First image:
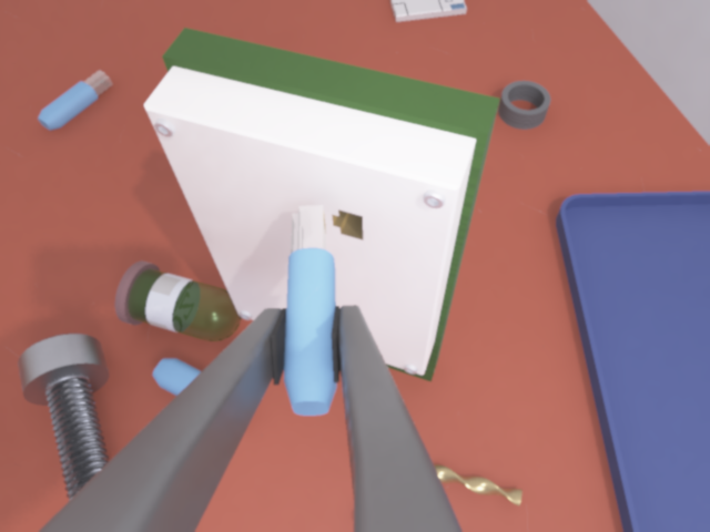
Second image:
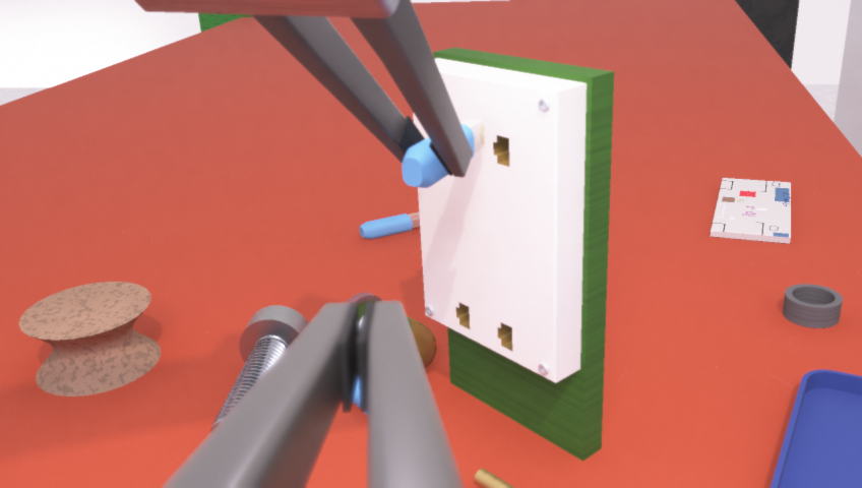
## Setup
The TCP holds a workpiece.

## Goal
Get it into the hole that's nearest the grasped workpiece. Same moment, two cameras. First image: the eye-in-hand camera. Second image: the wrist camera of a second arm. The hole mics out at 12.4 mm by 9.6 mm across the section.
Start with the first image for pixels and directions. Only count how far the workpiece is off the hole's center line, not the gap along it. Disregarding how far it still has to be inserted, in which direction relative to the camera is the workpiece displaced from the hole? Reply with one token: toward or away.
toward
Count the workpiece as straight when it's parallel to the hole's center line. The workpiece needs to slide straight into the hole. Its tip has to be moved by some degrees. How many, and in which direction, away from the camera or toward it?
7 degrees, toward the camera.
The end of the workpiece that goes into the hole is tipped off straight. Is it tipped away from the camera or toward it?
away
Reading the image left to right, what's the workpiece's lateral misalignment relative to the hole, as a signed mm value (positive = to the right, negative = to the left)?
-10.9 mm
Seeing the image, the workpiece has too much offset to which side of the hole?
The left
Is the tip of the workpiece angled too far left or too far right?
Too far left
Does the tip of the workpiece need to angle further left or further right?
Further right
